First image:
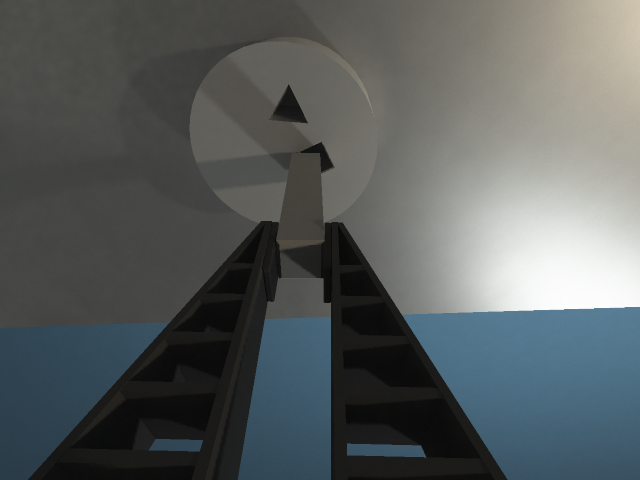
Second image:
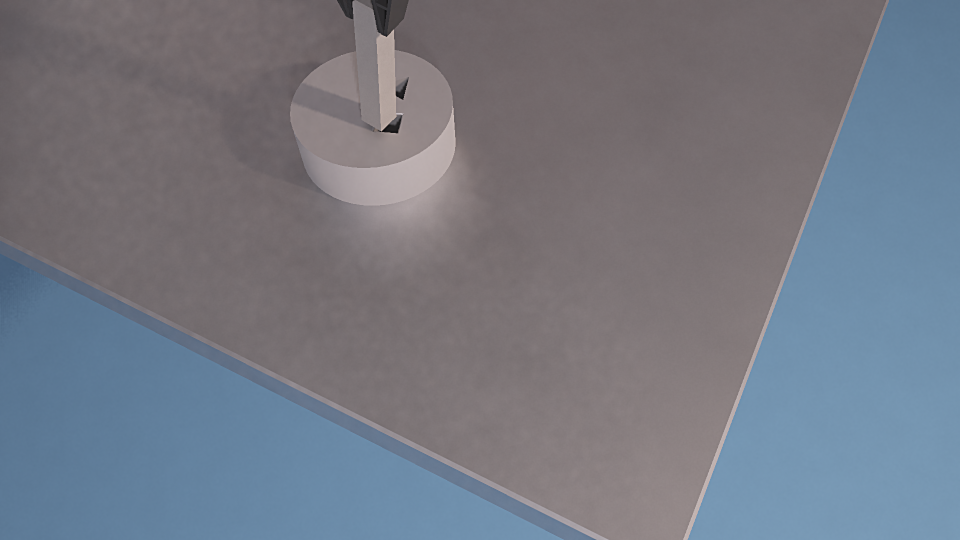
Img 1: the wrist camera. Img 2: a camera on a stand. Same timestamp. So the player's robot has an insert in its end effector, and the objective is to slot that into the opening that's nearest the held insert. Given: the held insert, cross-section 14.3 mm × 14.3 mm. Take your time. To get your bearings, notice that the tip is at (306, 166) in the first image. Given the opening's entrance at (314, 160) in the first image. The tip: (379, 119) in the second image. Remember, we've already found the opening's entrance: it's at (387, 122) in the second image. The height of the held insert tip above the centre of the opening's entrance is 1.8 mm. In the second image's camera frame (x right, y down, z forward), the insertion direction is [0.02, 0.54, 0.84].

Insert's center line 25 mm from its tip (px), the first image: (305, 184)
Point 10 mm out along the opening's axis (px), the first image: (313, 168)
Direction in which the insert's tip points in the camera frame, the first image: [-0.02, -0.52, 0.85]
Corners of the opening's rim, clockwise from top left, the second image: (377, 111), (402, 114), (397, 132), (372, 130)
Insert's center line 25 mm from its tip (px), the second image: (377, 88)
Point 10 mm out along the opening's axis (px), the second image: (385, 110)
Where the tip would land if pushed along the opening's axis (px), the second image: (379, 121)
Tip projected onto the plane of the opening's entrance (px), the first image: (306, 164)
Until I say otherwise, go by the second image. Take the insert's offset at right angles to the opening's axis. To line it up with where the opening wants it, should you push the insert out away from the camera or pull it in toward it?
Pull in
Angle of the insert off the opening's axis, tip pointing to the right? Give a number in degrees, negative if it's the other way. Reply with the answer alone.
-5
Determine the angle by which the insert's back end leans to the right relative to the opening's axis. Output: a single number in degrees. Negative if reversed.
5
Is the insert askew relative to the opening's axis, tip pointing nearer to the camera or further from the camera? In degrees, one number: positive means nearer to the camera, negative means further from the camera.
-1
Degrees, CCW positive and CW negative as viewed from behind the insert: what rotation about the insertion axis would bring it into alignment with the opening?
26°
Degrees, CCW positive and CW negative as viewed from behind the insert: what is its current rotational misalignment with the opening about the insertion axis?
-26°
